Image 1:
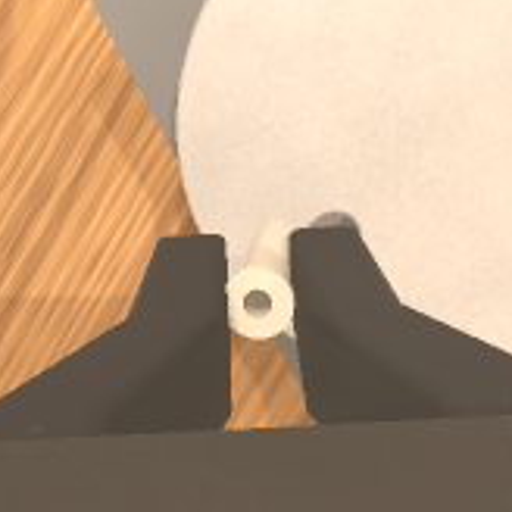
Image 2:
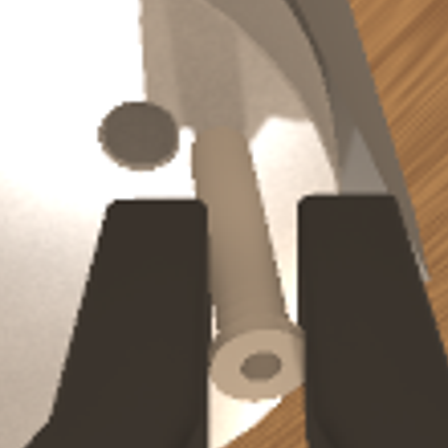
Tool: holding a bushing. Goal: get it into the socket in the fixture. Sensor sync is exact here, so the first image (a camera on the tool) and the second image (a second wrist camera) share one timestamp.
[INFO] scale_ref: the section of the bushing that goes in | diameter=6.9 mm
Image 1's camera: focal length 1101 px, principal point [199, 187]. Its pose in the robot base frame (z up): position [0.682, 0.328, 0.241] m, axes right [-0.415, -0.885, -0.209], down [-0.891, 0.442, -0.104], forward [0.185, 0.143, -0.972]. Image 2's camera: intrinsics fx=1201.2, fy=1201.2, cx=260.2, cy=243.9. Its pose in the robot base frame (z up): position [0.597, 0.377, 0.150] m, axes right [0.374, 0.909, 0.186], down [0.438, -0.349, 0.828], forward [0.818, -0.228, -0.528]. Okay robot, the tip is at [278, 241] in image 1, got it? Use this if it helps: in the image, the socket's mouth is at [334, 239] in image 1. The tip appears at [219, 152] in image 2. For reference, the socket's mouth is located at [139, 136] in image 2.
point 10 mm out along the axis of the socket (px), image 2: [134, 185]
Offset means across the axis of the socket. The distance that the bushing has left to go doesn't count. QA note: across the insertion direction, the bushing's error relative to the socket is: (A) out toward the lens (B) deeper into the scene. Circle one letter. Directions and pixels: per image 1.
A
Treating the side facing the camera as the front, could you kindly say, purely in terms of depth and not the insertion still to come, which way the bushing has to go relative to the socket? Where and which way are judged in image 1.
Toward the back
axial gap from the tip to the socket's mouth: 2.4 mm
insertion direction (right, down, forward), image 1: [0.03, -0.25, 0.97]
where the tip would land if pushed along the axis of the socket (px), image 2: [219, 141]
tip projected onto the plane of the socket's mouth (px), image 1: [277, 237]
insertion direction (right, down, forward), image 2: [-0.02, -0.59, 0.81]
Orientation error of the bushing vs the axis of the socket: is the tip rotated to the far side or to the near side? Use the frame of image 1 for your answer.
far side
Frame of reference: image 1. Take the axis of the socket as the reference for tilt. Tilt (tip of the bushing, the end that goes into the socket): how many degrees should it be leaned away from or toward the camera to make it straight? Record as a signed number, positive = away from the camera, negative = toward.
-5°
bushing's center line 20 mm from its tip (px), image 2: [242, 269]
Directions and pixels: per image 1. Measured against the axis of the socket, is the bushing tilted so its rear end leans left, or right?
left
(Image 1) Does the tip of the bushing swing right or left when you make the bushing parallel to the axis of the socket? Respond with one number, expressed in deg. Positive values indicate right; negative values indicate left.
-6
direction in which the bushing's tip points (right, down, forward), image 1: [0.15, -0.19, 0.97]
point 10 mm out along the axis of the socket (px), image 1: [340, 258]
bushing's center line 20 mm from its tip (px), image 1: [266, 275]
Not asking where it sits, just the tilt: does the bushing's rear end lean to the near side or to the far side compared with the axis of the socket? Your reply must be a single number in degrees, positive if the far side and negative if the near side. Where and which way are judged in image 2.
+3
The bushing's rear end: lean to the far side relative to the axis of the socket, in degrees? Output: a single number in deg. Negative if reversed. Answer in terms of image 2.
+3
